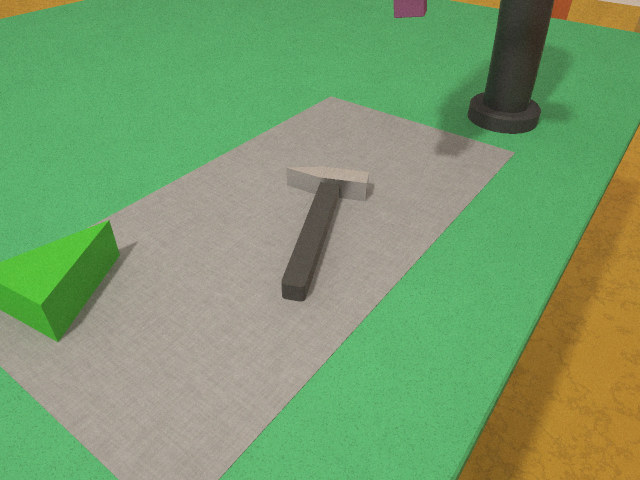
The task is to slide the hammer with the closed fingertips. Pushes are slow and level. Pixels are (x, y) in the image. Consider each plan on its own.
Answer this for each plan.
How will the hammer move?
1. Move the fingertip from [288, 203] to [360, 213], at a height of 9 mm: It slides, and turns counterclockwise by about 55° (seen from above).
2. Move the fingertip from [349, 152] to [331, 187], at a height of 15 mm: It slides along with almost no turn.
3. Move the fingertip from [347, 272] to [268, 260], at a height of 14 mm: It slides, and turns clockwise by about 20° (seen from above).
